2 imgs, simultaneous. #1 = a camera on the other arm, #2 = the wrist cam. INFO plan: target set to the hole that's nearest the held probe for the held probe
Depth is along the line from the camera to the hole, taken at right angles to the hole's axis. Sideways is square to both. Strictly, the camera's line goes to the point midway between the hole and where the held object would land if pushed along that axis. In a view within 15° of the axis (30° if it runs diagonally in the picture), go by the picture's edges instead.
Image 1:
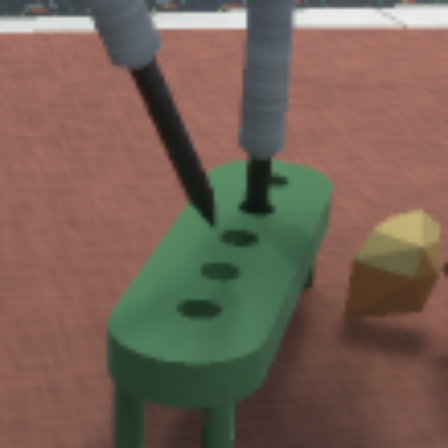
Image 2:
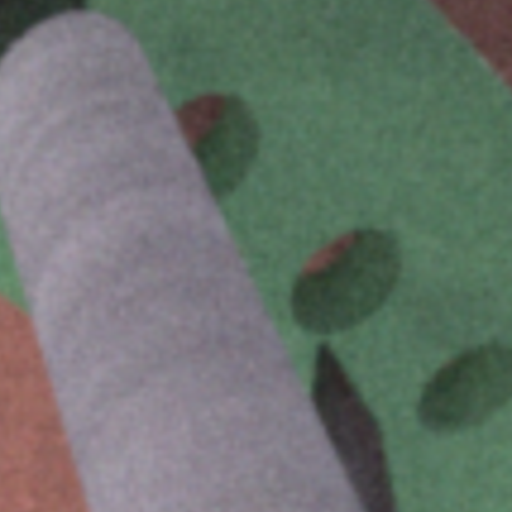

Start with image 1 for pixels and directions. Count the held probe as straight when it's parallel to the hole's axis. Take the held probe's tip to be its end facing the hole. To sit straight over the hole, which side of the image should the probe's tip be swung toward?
Left
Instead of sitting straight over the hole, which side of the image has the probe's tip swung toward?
Right
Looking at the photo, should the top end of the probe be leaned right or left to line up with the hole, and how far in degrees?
Right, 22°
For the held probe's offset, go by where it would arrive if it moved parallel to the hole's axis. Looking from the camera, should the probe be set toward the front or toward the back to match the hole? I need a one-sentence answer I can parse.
It should be set toward the front.
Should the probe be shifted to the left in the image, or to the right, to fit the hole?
It should be shifted to the right.
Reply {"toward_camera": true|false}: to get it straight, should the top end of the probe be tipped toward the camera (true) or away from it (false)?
{"toward_camera": false}
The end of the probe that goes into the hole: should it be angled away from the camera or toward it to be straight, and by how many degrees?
Toward the camera, 17°
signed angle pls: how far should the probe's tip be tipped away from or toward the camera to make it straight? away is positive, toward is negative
-17°
